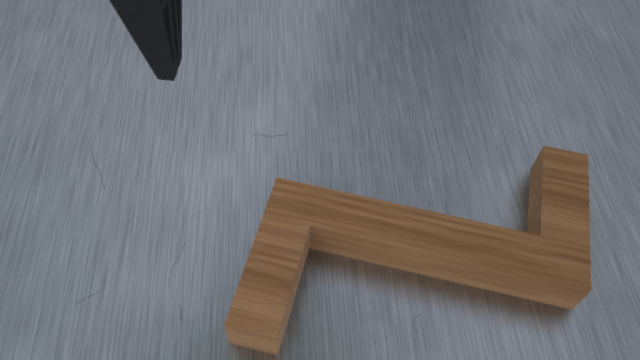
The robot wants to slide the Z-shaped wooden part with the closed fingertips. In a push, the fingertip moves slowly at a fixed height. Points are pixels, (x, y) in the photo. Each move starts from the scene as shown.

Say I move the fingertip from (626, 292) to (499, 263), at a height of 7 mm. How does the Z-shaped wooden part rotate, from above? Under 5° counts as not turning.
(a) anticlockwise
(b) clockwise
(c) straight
c

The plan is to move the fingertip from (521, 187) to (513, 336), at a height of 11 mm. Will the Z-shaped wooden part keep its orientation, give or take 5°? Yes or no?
No
